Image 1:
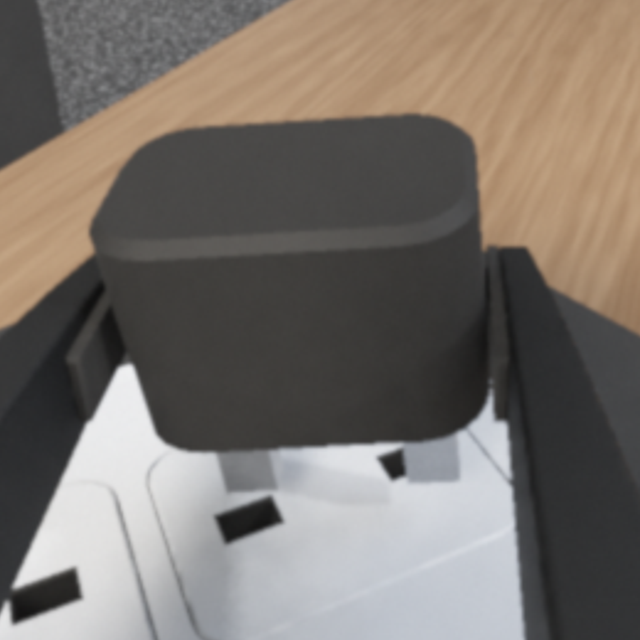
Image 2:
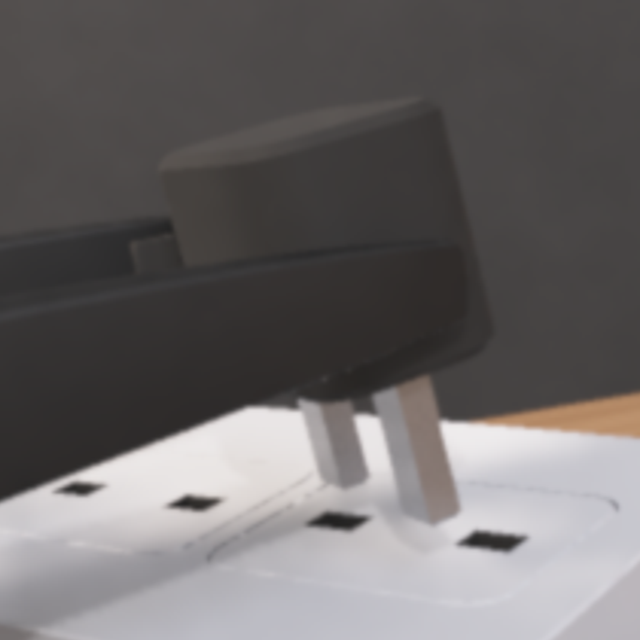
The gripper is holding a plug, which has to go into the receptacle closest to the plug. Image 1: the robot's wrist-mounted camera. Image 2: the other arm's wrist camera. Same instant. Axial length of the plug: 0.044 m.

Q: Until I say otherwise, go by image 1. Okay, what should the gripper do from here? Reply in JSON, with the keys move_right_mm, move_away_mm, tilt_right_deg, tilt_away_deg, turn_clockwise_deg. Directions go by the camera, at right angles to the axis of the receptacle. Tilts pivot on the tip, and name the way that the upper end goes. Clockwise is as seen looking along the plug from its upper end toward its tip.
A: {"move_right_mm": -1.7, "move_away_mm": 4.2, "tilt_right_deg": 5, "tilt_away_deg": 5, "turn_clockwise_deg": -28}
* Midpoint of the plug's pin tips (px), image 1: (345, 476)
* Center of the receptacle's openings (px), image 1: (331, 488)
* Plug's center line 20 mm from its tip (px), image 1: (322, 355)
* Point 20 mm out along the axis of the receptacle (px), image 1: (323, 363)
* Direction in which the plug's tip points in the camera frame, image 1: [0.07, 0.85, 0.52]
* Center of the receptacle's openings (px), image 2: (412, 530)
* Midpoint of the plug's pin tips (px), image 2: (387, 498)
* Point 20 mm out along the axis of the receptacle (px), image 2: (392, 369)
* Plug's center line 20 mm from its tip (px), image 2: (344, 334)
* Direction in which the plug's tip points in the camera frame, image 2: [0.26, 0.91, 0.33]
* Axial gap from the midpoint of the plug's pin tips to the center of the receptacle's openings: 5.8 mm
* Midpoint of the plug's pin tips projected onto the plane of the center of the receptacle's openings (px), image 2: (393, 544)
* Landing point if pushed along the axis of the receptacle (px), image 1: (347, 511)
